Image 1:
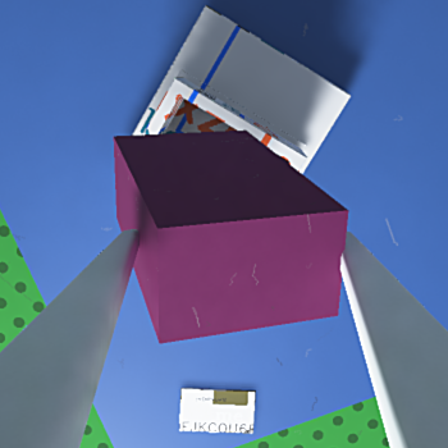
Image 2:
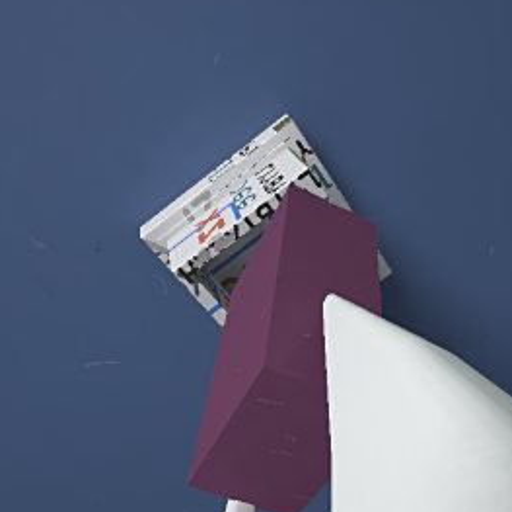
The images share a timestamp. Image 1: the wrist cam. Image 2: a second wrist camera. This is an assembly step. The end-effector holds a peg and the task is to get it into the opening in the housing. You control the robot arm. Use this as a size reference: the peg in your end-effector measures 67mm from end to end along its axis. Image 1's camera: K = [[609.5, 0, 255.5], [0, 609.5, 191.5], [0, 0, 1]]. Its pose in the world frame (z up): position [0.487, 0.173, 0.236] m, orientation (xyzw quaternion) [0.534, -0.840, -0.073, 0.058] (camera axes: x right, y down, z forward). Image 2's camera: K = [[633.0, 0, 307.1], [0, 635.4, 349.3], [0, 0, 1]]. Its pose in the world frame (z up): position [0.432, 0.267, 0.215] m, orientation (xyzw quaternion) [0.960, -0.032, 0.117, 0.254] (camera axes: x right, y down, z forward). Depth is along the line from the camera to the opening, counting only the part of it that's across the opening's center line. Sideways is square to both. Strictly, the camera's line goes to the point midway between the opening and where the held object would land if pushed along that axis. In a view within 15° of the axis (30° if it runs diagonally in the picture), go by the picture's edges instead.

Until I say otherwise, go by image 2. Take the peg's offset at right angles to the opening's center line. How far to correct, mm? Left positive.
6.9 mm
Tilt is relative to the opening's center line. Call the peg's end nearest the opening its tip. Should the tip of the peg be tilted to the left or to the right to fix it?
The tip should be tilted to the left.
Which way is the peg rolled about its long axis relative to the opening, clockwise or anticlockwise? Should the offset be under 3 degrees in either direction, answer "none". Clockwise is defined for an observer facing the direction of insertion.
anticlockwise
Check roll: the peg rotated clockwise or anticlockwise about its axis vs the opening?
anticlockwise
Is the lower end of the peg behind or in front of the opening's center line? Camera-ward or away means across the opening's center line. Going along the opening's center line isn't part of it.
in front
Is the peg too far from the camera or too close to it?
Too close to the camera, by 5.4 mm.
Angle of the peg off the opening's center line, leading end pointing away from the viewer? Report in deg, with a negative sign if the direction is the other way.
-4
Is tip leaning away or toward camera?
toward
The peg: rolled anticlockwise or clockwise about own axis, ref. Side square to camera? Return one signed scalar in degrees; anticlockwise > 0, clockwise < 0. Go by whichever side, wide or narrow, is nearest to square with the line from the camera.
-21
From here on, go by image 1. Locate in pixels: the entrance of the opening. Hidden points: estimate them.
x=214, y=164
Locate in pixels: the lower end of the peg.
x=182, y=173
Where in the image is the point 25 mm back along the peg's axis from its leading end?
x=203, y=202
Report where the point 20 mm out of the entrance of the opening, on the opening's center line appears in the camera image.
x=211, y=174
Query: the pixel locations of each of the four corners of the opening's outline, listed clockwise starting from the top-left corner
x=179, y=95, x=290, y=161, x=247, y=230, x=138, y=167
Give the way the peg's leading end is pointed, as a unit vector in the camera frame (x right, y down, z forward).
[-0.33, -0.34, 0.88]
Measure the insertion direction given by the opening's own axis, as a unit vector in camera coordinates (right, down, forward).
[-0.02, -0.19, 0.98]
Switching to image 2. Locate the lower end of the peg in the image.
x=299, y=260
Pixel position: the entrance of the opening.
x=274, y=264
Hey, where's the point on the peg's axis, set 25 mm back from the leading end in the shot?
x=294, y=318
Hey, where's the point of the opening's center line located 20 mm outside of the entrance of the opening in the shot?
x=288, y=291
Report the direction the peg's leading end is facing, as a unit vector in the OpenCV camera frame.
[0.05, -0.67, 0.74]
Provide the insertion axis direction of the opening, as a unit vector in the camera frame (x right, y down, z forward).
[-0.24, -0.48, 0.84]
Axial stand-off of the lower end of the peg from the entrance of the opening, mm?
18.1 mm
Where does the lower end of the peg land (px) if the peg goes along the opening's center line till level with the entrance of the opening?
x=286, y=238
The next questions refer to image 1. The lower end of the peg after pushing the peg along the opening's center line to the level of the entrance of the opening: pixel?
x=187, y=164
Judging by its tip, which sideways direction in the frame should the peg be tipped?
Right
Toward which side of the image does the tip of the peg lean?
Left
